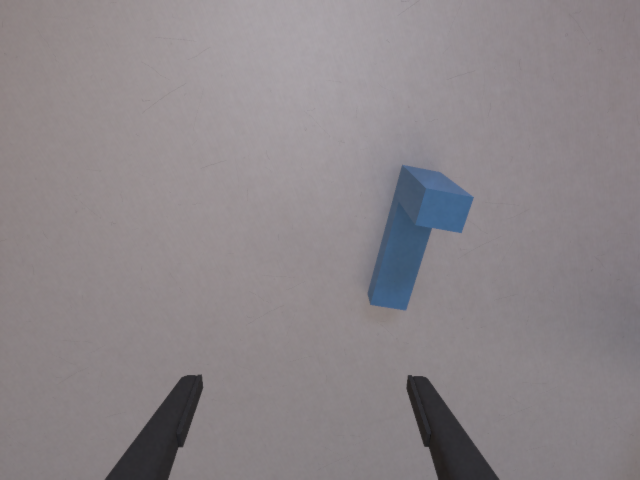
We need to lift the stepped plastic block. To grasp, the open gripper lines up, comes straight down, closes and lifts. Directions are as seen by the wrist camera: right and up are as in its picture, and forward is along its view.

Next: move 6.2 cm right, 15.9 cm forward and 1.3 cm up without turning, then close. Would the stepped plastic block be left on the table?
No.

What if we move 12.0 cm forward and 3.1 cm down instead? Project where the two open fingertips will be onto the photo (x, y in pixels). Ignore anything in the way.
(254, 366) and (368, 366)

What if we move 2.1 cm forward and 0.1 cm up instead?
(217, 361) and (396, 362)

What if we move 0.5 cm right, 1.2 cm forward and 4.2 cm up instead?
(224, 265) and (413, 267)
